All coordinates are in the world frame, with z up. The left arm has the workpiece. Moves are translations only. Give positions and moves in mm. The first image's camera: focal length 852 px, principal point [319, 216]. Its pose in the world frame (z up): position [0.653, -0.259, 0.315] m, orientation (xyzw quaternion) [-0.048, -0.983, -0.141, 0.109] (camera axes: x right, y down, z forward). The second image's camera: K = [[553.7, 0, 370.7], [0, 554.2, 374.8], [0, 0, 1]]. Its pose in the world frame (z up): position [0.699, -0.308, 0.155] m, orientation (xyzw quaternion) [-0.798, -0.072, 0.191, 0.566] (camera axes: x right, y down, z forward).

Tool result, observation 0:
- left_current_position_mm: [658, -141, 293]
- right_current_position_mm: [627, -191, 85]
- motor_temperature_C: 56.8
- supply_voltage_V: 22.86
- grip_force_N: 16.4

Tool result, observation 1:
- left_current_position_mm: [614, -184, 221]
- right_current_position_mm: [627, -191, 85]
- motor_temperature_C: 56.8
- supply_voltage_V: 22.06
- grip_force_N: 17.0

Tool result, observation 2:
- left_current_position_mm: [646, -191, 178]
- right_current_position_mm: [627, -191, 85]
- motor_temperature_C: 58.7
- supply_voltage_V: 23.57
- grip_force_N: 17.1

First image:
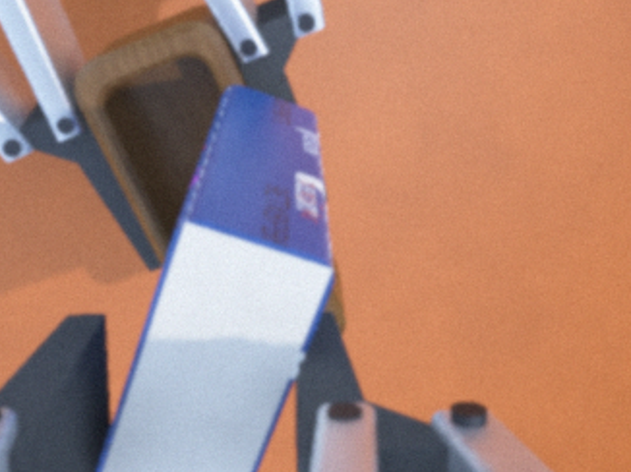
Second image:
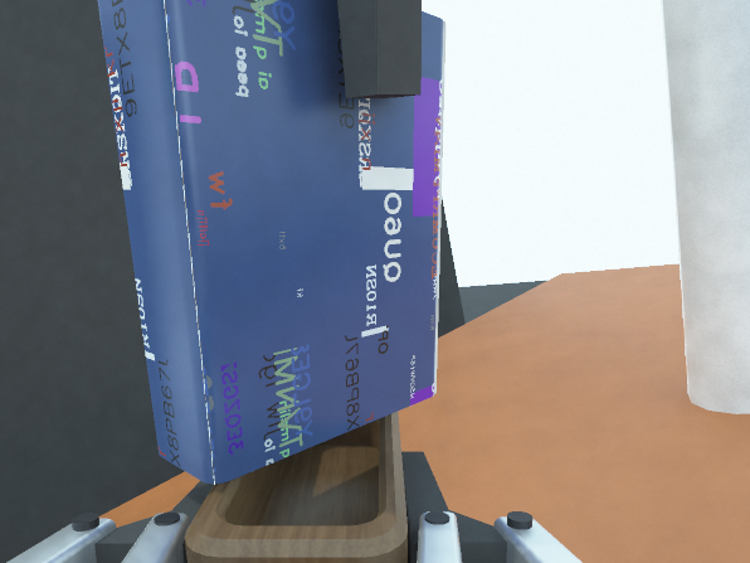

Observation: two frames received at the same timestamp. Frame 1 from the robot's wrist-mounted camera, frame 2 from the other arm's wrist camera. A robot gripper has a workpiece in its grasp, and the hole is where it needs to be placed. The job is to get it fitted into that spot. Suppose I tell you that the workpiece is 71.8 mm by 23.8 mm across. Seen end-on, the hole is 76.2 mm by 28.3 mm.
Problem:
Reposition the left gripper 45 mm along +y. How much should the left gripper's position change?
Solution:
[0, 45, 0]
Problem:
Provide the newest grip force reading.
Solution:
17.1 N
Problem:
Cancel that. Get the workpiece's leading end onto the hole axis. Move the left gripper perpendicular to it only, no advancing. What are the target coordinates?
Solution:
[650, -195, 178]
